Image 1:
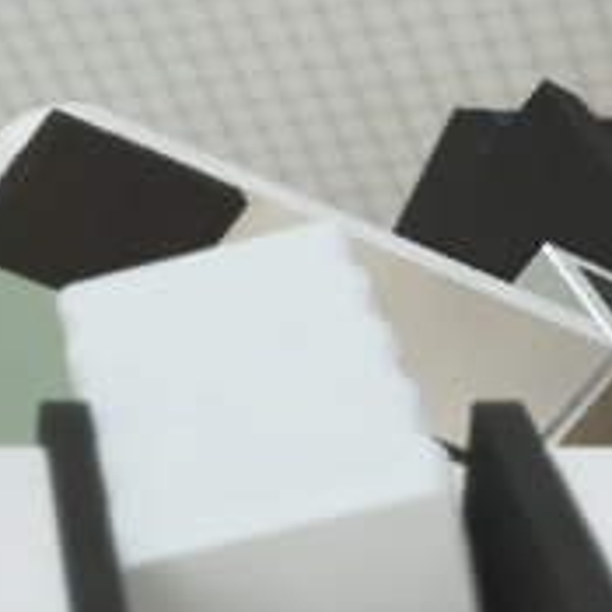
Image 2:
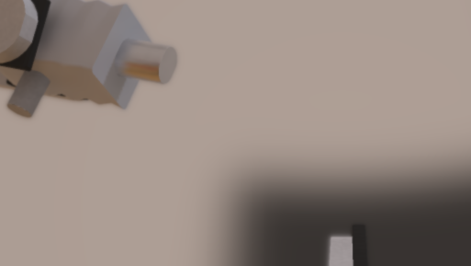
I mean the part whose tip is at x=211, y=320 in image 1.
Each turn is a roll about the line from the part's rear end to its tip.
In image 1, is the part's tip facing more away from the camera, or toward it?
Away
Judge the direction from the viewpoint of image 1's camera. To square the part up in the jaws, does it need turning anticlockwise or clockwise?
Clockwise
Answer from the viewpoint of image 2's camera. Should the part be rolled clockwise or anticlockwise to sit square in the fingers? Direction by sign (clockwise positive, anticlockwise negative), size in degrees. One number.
-16
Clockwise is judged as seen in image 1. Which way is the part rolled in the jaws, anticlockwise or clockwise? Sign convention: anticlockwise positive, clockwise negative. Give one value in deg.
+16
